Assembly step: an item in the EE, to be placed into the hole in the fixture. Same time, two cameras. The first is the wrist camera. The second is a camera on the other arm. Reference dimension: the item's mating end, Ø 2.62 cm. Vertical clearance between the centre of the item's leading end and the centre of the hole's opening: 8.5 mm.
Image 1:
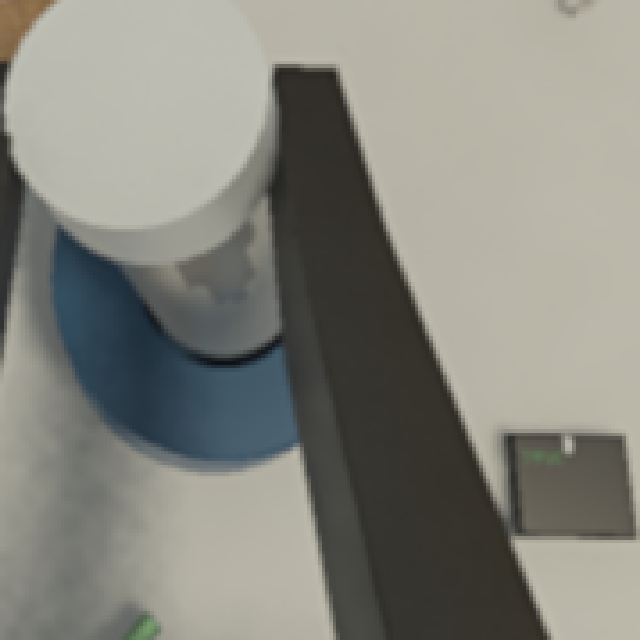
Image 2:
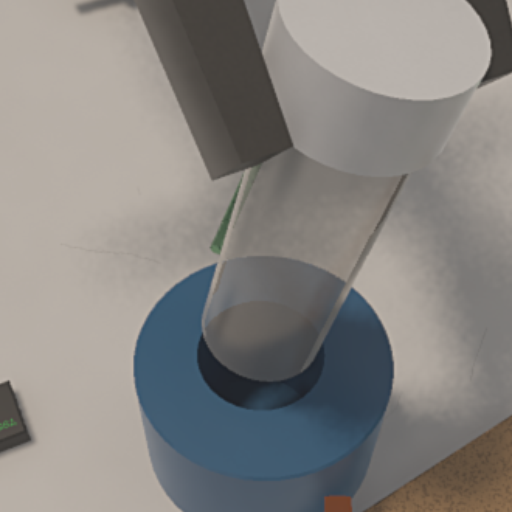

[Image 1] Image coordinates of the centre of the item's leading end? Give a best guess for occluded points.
(225, 271)
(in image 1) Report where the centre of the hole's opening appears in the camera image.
(222, 276)
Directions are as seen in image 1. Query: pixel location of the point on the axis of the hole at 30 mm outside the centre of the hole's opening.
(232, 241)
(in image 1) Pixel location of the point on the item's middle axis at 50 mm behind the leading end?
(177, 176)
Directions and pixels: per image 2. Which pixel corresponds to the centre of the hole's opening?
(260, 353)
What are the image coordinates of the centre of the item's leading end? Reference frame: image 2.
(260, 331)
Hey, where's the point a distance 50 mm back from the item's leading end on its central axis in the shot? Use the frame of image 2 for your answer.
(324, 174)
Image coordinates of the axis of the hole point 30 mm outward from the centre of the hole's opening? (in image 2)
(264, 274)
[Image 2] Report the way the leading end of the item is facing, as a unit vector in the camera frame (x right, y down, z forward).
[-0.22, 0.54, 0.81]
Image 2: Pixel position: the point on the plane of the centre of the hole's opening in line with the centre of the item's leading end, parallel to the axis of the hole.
(259, 351)
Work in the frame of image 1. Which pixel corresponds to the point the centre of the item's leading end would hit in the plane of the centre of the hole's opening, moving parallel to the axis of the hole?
(222, 280)
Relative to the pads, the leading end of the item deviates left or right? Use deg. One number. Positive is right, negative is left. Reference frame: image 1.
10.5
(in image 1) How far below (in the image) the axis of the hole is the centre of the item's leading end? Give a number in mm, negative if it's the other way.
0.6
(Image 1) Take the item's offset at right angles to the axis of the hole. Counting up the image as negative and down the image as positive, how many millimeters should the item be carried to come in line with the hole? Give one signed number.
-0.6 mm
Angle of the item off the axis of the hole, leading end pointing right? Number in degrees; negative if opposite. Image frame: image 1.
10.4
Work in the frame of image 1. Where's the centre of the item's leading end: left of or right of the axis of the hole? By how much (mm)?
0.0 mm
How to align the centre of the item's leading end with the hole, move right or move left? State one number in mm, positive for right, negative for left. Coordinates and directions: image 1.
0.0
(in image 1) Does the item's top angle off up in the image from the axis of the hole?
Yes
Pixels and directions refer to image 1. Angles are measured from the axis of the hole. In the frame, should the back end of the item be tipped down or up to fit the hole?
down
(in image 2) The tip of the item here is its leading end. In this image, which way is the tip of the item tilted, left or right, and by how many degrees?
Left, 11.3 degrees
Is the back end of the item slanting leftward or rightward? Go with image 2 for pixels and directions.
It slants rightward.
